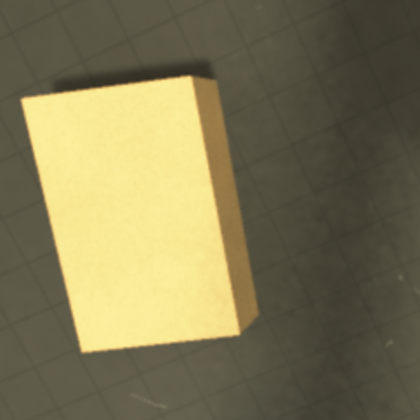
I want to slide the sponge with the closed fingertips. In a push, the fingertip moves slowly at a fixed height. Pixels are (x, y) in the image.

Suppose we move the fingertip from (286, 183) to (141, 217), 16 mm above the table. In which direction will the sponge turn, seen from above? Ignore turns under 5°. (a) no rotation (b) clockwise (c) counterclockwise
a
